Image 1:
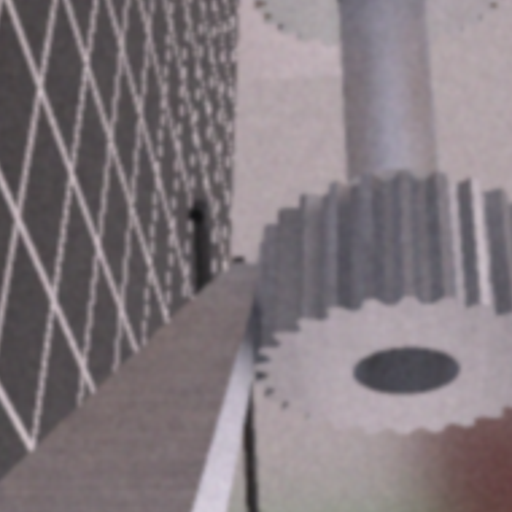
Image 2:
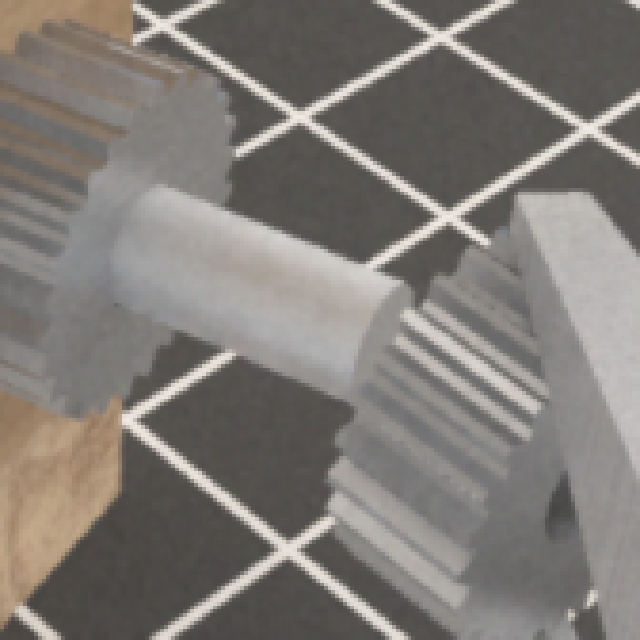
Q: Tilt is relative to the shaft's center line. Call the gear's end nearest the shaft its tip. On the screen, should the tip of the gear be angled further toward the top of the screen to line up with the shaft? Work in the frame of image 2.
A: No
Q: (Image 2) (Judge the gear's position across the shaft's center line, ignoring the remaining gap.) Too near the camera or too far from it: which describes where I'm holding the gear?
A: Too near the camera.
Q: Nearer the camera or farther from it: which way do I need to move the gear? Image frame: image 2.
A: Farther from it.
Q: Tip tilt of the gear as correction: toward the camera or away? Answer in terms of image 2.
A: As correction, the tip should be tilted 10° toward the camera.
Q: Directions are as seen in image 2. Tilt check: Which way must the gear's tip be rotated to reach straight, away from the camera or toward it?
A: The tip must be rotated 10° toward the camera.
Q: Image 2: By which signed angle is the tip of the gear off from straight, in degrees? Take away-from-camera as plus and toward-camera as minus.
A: +10°
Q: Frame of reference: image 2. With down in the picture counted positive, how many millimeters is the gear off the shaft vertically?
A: 0.8 mm
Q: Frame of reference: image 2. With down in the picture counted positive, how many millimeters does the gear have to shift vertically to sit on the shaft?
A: -0.8 mm
